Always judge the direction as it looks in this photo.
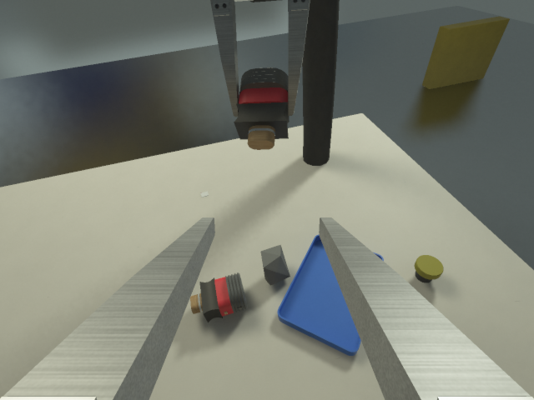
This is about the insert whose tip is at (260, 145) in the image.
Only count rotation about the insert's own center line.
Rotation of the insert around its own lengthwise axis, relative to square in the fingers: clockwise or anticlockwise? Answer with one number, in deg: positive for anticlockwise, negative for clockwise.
1
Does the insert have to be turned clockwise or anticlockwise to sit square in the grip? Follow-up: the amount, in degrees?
clockwise, 1°
